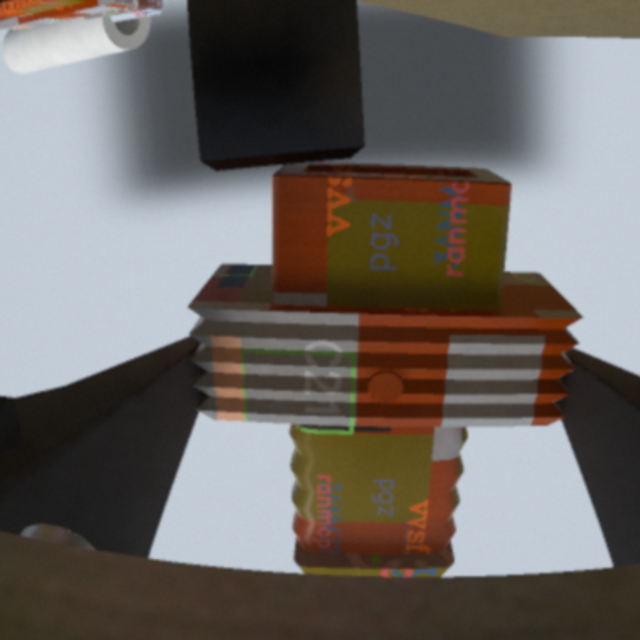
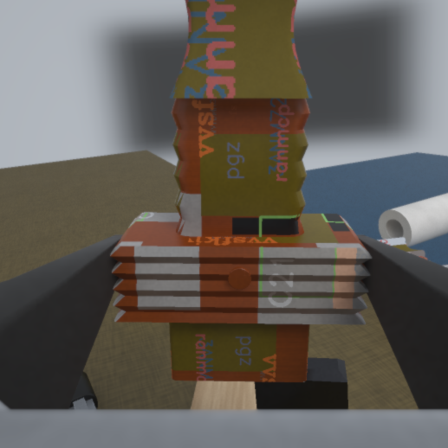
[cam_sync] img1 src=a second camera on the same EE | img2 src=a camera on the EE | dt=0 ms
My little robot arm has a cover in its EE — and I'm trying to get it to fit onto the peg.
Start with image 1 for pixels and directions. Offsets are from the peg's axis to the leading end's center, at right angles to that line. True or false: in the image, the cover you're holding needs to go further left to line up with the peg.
True
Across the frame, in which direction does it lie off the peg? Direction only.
right
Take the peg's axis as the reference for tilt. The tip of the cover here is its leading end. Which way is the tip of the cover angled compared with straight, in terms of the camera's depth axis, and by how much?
Away from the camera, 3°
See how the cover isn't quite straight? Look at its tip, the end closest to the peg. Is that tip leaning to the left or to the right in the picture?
Right
